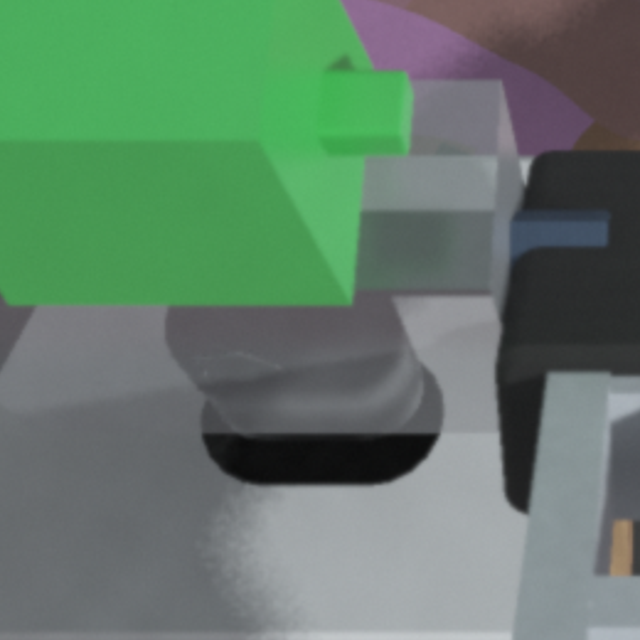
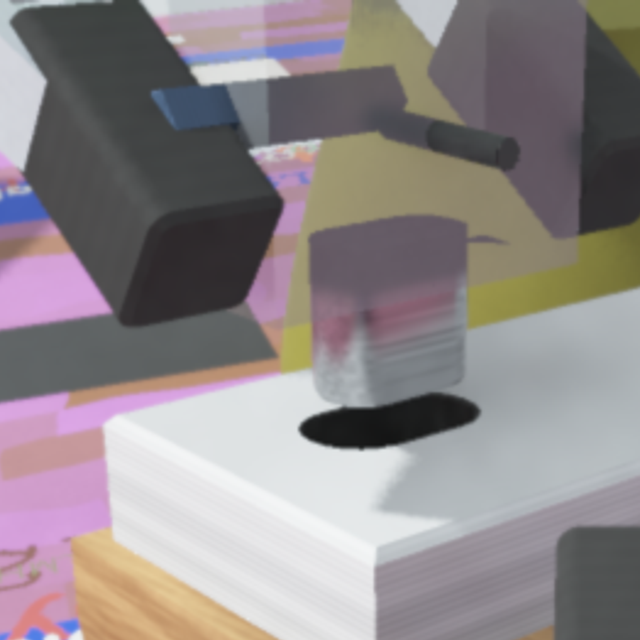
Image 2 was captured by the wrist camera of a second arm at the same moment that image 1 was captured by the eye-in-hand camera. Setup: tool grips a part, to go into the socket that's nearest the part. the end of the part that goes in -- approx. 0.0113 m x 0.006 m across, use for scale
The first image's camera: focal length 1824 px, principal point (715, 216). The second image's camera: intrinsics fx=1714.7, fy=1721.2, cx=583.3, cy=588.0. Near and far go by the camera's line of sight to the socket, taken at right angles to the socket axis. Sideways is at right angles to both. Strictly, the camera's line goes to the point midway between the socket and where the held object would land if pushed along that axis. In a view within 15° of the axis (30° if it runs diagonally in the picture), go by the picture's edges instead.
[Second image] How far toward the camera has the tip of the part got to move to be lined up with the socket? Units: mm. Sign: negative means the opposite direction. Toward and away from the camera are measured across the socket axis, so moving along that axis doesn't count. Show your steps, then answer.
The second image: tip at (391, 384), socket at (391, 419)
The first image: tip at (321, 389), socket at (322, 415)
Let g be the gap along the axis, d the offset away from the second image's camera, and s the offset to the right in the second image
s ≈ 0.0 mm
In the second image it looks 2.3 mm out along the axis: 0.94 g + 0.35 d = 2.3
In the first image it looks 0.6 mm across the axis (right is positive): -0.96 d - 0.29 s = 0.6
Solving: g = 2.7 mm, d = -0.6 mm
Answer: -0.6
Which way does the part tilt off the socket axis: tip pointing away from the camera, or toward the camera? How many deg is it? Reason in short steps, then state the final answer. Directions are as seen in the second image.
If it were straight, the part would be seen about 71° from end-on
It's seen about 71° from end-on
Its tail end leans 71 - 71 = 0°
Answer: 0°
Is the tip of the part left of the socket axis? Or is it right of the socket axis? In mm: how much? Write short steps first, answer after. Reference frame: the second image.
Tip at (391, 384), socket at (391, 419)
Gap along the axis ≈ 2.7 mm
Pushed straight in, it lands at (391, 423)
Its miss has a component of 0.5 px right
Scale that way ≈ 14.88 px/mm
Offset = 0.5 / 14.88 = 0.0 mm
Answer: 0.0 mm
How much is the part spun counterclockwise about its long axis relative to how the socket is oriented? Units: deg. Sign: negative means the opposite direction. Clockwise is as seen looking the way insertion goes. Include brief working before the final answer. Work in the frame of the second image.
Across its tip, its midline runs from (327, 401) to (451, 368)
Matched to the socket, that would run from (327, 401) to (451, 368)
So it's rolled about 0°
Answer: 0
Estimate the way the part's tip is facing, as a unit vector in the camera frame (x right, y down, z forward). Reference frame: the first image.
[0.00, 0.41, 0.91]
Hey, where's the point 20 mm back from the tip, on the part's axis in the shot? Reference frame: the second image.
(388, 74)
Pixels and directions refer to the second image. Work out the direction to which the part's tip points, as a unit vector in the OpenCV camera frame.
[-0.04, 0.90, 0.43]
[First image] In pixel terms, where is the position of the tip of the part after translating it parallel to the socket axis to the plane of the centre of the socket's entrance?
(330, 405)
